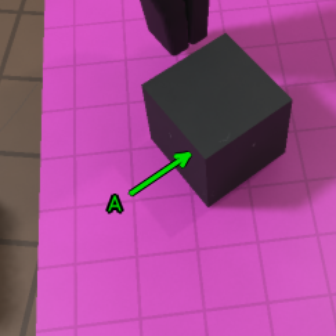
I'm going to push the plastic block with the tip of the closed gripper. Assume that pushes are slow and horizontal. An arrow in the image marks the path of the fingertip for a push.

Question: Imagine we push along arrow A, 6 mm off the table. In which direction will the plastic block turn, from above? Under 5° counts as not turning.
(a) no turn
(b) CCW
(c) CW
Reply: a

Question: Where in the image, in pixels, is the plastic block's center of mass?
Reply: (216, 120)
